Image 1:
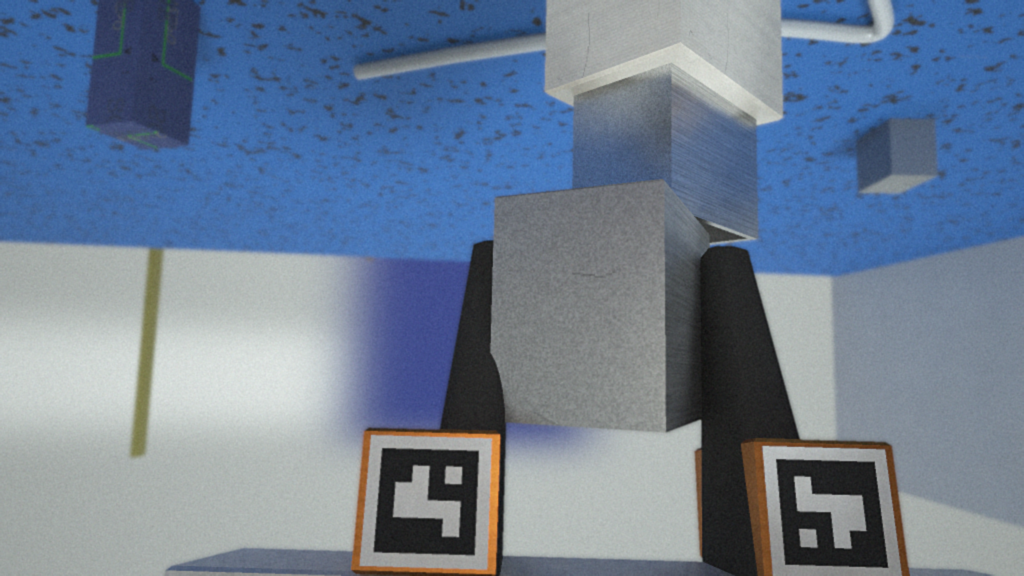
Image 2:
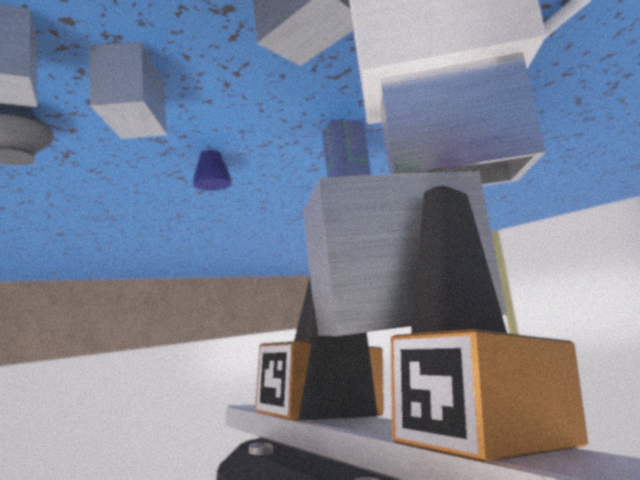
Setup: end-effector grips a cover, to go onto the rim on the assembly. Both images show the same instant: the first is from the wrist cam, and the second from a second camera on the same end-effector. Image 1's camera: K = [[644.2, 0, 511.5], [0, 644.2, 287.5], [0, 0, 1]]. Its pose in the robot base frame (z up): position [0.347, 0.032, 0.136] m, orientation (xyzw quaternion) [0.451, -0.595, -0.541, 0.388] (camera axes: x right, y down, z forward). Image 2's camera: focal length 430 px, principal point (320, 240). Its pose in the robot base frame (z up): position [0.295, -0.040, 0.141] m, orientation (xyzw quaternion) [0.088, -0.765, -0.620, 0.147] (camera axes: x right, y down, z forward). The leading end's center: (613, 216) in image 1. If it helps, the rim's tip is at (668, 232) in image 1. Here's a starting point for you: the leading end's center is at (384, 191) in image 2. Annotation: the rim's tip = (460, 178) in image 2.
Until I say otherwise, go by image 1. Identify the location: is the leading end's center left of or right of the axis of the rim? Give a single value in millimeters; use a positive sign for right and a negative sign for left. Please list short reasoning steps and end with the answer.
Leading end at (613, 216), rim at (668, 232)
Gap along the axis ≈ 0.6 mm
Pushed straight on, it lands at (613, 213)
Its miss has a component of 55.0 px left
Scale that way ≈ 6.02 px/mm
Offset = 55.0 / 6.02 = 9.1 mm
Answer: -9.1
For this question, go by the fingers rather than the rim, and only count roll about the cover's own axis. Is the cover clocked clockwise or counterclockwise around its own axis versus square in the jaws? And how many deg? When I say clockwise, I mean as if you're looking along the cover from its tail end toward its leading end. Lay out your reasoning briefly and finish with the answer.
Across its leading end, its midline runs from (543, 222) to (690, 210)
Square in the fingers, that would run from (537, 214) to (689, 218)
So it's rolled about 25° counterclockwise
Answer: Counterclockwise, 25 deg
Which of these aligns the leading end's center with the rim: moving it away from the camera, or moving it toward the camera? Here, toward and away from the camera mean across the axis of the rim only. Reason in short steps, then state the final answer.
Image 1: leading end at (613, 216), rim at (668, 232)
Image 2: leading end at (384, 191), rim at (460, 178)
Let g be the gap along the axis, d the offset away from image 1's camera, and s the offset to the right in image 1
s ≈ -9.1 mm
In image 1 it looks -2.7 mm out along the axis: 0.98 g + 0.2 d + 0.01 s = -2.7
In image 2 it looks -17.5 mm across the axis (right is positive): 0.71 d + 0.71 s = -17.5
Solving: g = 0.5 mm, d = -15.5 mm
Answer: Away
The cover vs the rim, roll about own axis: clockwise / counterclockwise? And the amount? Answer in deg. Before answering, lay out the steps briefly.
Across its leading end, its midline runs from (543, 222) to (690, 210)
Matched to the rim, that would run from (555, 226) to (681, 204)
So it's rolled about 18° clockwise
Answer: Clockwise, 18 deg
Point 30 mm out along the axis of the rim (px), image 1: (668, 401)
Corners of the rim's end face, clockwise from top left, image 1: (571, 224), (671, 207), (758, 239), (666, 250)
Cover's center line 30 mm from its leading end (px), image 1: (612, 407)
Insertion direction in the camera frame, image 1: [0.03, -0.99, 0.11]
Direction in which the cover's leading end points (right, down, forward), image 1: [0.02, -0.99, 0.12]
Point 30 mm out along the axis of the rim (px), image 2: (484, 306)
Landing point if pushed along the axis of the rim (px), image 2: (383, 189)
